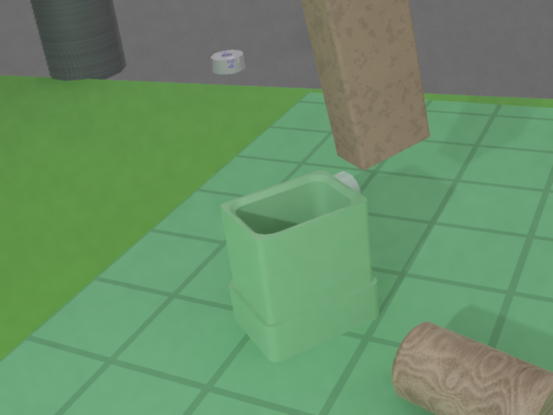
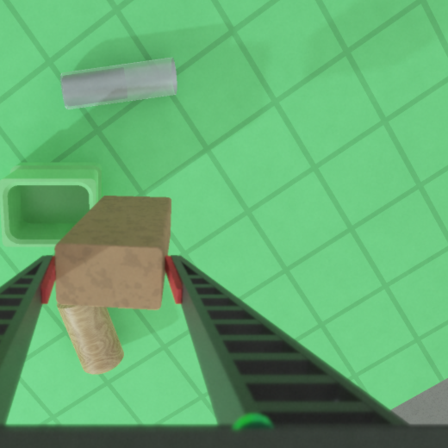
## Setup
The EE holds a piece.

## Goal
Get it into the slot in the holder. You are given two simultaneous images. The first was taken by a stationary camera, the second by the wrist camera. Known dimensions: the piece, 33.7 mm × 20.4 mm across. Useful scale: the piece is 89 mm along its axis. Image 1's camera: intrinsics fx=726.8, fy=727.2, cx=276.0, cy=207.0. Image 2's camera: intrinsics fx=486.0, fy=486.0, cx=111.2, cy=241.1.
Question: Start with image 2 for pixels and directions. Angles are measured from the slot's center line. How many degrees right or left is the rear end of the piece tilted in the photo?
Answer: 8.5° left.

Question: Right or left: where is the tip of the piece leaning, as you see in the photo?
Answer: right

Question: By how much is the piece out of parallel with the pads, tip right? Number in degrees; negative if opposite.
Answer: +8.5

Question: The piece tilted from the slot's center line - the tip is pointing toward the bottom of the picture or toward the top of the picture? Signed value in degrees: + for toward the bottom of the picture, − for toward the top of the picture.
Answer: +0.6

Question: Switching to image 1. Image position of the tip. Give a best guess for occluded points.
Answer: (383, 145)

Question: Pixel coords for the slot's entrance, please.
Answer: (292, 202)

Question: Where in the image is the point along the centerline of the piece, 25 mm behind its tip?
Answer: (372, 90)

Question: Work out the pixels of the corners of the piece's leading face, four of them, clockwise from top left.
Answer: (335, 155), (401, 121), (432, 136), (363, 171)

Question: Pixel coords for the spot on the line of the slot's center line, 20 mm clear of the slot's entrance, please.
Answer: (287, 156)

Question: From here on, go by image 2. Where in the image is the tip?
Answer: (136, 217)

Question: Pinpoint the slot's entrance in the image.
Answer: (48, 213)

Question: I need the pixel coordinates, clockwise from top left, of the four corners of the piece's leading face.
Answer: (101, 195), (171, 197), (170, 238), (102, 236)

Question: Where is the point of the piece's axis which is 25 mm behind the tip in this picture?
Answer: (130, 229)

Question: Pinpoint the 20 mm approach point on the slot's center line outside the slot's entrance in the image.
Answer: (43, 222)

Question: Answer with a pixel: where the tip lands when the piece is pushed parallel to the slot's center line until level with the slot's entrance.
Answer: (135, 212)

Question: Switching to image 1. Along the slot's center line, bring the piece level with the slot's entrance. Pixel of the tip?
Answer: (384, 169)

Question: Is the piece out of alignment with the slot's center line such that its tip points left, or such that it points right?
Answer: right

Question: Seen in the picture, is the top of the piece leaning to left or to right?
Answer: left
